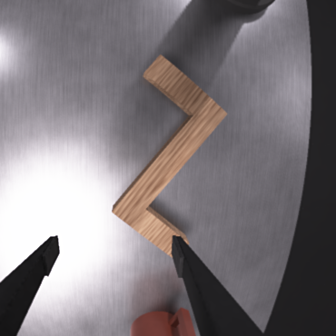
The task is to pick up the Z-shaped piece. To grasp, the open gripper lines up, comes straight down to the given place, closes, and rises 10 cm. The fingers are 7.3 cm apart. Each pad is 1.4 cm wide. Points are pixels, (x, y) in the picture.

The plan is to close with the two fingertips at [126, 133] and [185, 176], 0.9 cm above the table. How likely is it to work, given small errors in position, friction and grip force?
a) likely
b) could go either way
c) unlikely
a
